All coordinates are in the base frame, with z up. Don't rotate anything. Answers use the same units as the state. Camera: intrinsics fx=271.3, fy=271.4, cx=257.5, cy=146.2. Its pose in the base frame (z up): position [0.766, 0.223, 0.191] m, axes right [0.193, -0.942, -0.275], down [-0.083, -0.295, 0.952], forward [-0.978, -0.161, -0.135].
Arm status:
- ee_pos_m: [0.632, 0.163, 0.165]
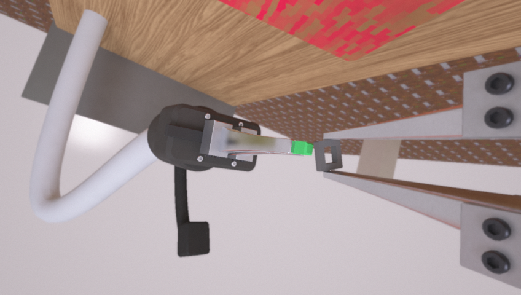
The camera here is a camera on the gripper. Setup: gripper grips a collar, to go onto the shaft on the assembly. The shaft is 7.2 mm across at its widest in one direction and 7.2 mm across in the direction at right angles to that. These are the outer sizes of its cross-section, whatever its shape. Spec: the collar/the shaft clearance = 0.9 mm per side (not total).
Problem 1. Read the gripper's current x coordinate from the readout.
0.632

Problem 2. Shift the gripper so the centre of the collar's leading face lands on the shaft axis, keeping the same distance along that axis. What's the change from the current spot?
[0.000, 0.000, -0.002]
